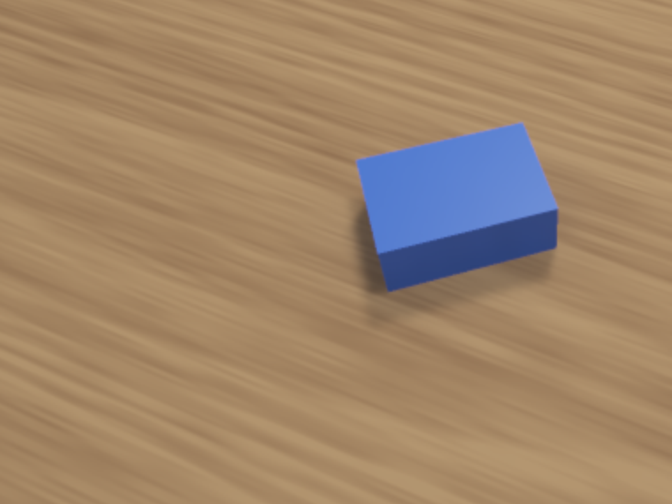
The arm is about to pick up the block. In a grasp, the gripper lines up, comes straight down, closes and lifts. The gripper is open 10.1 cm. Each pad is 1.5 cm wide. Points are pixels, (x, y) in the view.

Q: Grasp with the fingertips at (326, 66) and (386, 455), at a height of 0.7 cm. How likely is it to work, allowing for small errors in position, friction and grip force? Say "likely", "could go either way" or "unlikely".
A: likely
